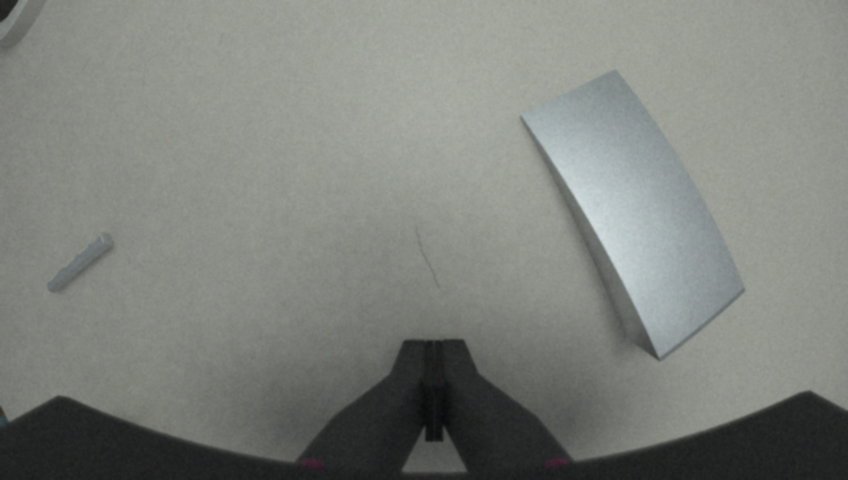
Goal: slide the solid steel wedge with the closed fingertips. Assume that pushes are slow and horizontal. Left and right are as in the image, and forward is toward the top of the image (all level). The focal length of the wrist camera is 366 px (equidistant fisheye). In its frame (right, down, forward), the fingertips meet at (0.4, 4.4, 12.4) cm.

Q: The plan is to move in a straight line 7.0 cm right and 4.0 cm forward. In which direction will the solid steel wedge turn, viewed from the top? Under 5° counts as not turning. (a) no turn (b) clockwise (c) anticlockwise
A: a
